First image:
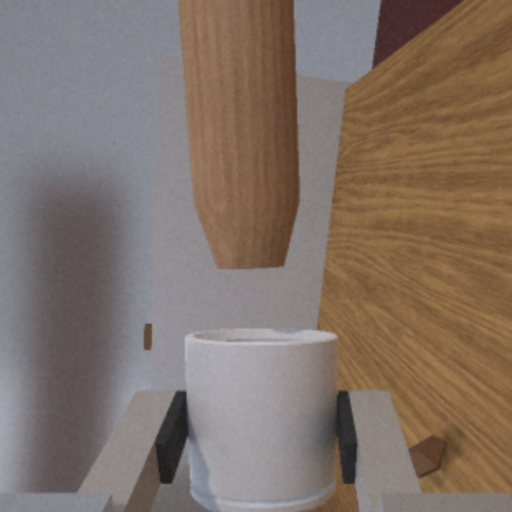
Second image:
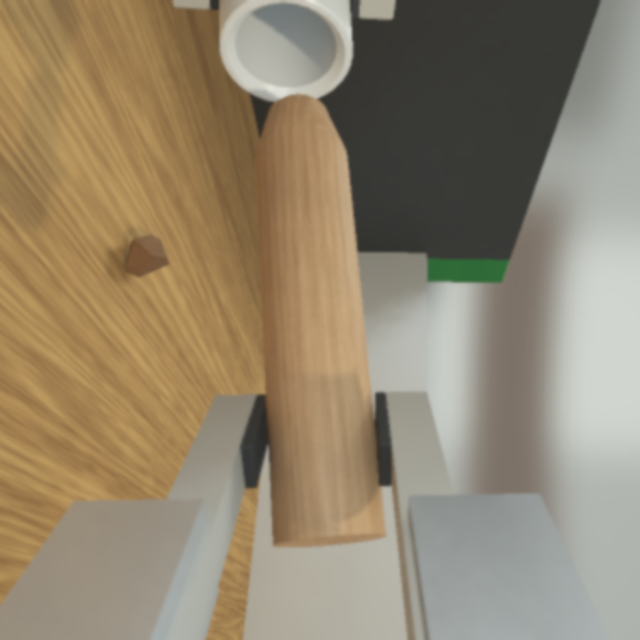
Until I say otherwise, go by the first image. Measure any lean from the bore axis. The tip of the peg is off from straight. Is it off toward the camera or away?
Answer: away
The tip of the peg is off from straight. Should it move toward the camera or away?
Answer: toward
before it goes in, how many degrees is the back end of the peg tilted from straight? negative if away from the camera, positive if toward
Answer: +3.5°
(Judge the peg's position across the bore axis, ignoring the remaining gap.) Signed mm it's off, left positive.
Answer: 2.2 mm
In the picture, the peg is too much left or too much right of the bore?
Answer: Too much left
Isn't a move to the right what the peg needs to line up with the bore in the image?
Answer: Yes
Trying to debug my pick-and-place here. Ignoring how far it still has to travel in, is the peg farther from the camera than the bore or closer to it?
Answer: Farther
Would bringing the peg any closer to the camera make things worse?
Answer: No
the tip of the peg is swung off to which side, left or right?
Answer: right
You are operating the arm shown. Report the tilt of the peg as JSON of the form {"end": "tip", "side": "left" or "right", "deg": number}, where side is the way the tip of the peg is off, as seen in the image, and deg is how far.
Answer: {"end": "tip", "side": "right", "deg": 2.2}
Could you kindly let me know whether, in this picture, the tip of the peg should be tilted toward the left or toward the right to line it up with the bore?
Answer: The tip should be tilted toward the left.
